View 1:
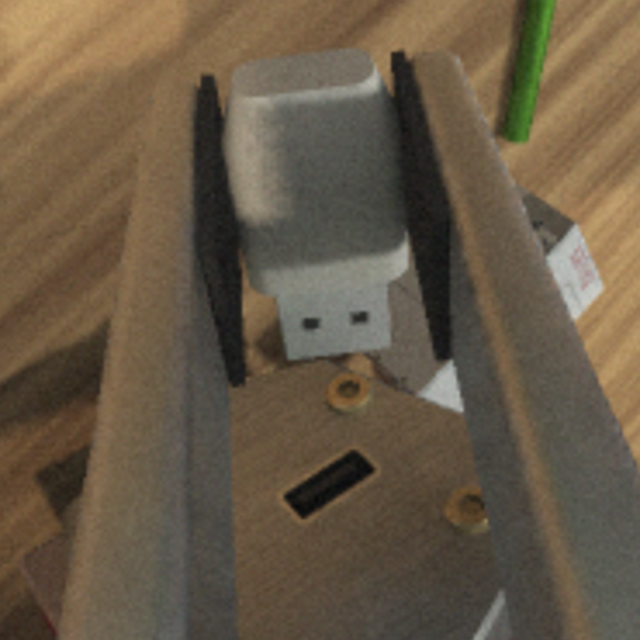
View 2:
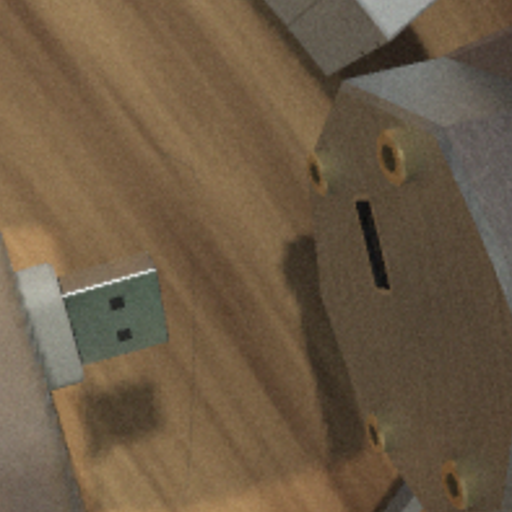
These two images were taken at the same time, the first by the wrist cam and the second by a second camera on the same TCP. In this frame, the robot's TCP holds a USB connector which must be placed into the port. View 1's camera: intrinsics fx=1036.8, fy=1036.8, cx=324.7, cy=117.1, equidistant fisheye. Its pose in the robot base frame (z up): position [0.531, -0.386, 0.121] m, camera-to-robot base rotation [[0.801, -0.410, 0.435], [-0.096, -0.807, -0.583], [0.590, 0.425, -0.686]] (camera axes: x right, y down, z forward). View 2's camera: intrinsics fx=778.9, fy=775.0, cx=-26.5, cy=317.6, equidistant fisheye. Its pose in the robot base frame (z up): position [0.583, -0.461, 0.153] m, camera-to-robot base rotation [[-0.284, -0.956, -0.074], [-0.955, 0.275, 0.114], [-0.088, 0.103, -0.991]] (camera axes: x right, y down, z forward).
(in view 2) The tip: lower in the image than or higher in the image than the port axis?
higher

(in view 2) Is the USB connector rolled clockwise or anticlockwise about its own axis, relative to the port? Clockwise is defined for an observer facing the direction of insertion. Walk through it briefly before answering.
Across its tip, its midline runs from (152, 259) to (165, 331)
Matched to the port, that would run from (146, 251) to (171, 341)
So it's rolled about 32° clockwise
So: clockwise

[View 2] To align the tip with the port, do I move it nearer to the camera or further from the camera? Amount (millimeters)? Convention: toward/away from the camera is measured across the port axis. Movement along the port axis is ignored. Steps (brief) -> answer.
View 2: tip at (159, 296), port at (372, 244)
View 1: tip at (338, 340), port at (329, 483)
Let g be the gap along the axis, d the offset away from view 2's camera, and s the offset downward in view 2
s ≈ -1.4 mm
In view 2 it looks 27.9 mm out along the axis: 0.92 g + 0.39 d = 27.9
In view 1 it looks 3.7 mm across the axis (right is positive): -0.58 d - 0.81 s = 3.7
Solving: g = 32.2 mm, d = -4.4 mm
So: 4.4 mm further
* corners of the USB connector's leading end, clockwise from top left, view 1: (284, 332), (388, 319), (393, 348), (286, 362)
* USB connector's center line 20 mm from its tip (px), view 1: (320, 208)
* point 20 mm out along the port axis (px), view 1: (314, 394)
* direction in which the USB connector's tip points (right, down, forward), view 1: [0.10, 0.81, 0.58]
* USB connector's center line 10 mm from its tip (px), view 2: (84, 318)
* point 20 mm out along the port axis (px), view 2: (243, 283)
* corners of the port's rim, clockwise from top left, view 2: (354, 201), (369, 199), (390, 289), (375, 287)
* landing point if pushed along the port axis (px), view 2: (381, 231)
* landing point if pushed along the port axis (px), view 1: (358, 495)
